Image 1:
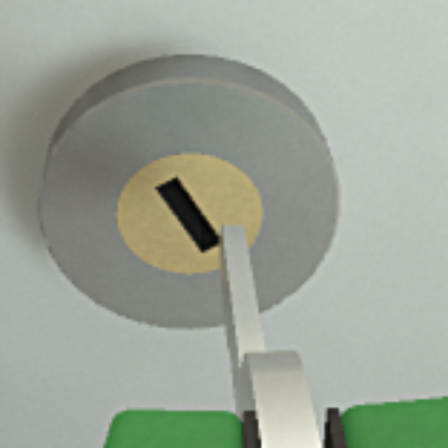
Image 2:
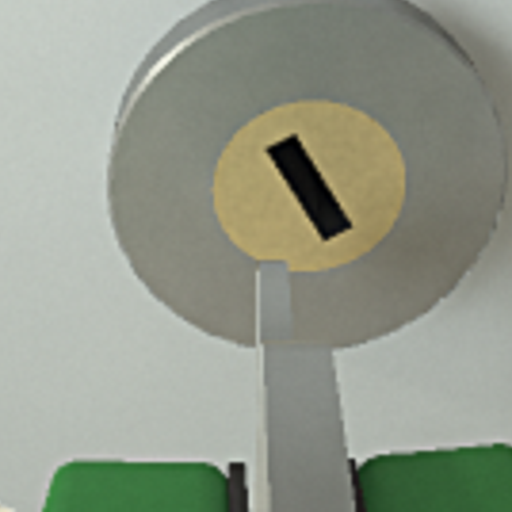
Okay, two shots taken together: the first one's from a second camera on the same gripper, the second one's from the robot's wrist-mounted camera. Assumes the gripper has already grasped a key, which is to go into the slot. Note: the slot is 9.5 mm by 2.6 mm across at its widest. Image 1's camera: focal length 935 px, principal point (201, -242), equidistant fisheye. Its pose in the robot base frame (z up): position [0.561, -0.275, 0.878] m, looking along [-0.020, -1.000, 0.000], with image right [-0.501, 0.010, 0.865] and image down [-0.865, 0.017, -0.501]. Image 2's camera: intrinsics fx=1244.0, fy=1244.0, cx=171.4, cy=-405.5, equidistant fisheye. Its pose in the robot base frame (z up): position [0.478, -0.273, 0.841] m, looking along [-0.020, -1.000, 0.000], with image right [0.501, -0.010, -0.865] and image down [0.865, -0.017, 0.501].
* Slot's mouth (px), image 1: (189, 215)
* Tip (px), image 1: (229, 247)
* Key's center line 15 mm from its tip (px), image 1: (243, 348)
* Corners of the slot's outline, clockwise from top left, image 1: (154, 187), (177, 176), (224, 242), (202, 253)
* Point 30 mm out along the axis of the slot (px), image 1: (198, 412)
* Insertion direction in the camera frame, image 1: [-0.03, -0.06, 1.00]
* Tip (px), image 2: (269, 276)
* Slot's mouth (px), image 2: (309, 188)
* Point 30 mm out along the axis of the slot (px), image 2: (348, 401)
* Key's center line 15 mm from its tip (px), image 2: (276, 387)
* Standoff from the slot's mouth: 10.0 mm
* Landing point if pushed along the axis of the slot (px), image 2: (264, 217)
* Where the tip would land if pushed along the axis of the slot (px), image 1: (223, 195)
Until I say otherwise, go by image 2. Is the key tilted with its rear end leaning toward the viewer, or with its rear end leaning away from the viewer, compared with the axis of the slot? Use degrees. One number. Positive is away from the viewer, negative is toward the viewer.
-1
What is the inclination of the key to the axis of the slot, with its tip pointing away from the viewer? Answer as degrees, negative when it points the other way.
+1
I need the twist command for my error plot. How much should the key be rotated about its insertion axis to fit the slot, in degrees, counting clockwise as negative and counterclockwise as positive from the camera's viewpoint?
30°
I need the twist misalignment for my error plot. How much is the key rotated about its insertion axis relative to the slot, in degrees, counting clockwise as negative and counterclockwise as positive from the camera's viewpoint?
-30°
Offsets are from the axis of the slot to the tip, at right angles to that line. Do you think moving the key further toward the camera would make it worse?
No
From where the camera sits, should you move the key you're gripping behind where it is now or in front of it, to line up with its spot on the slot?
In front
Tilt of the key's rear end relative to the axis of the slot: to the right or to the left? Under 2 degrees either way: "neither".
neither
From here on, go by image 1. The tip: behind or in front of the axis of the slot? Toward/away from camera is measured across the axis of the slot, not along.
In front
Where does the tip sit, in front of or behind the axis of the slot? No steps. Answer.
In front
